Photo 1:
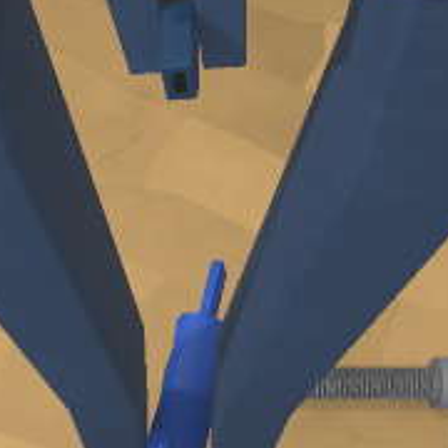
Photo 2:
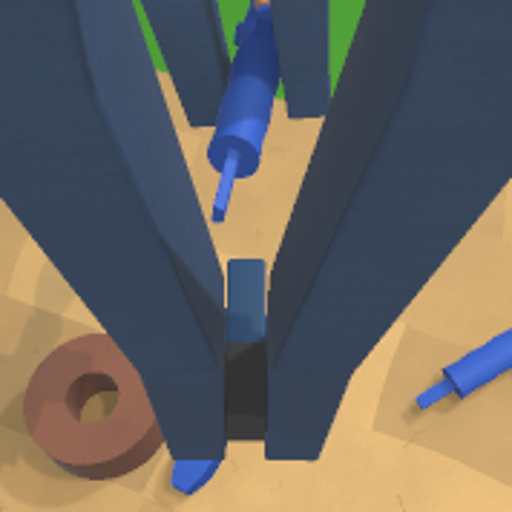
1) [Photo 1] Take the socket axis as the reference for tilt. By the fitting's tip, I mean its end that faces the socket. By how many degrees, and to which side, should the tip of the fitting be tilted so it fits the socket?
11° to the left
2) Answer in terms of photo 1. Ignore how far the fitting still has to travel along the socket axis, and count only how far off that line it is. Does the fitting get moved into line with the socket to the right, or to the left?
left
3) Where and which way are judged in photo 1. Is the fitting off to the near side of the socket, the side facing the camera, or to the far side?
far
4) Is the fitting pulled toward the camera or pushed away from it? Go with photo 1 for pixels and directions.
pushed
